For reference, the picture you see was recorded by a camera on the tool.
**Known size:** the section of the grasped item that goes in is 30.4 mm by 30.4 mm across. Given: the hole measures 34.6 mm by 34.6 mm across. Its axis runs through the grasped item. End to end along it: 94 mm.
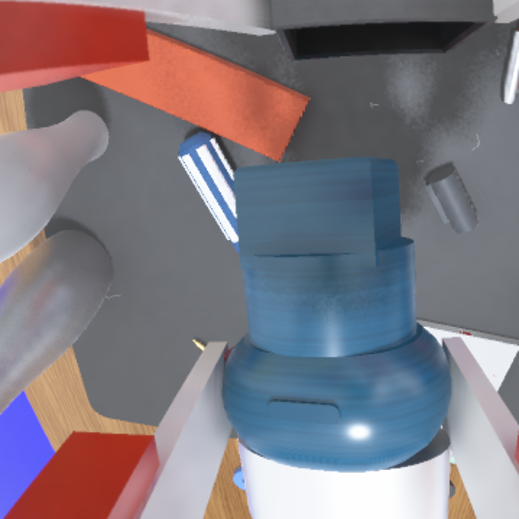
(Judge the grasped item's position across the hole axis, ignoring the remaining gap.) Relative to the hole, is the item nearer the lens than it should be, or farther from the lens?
Farther

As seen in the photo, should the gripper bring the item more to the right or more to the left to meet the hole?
It should bring it more to the right.

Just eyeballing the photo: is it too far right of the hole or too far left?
It's too far left.

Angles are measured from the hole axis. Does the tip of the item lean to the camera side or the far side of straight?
It leans to the far side, by 4°.

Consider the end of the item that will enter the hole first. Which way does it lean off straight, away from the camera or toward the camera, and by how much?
Away from the camera, 4°

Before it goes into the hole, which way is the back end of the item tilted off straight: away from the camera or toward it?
The back end is tilted 4° toward the camera.
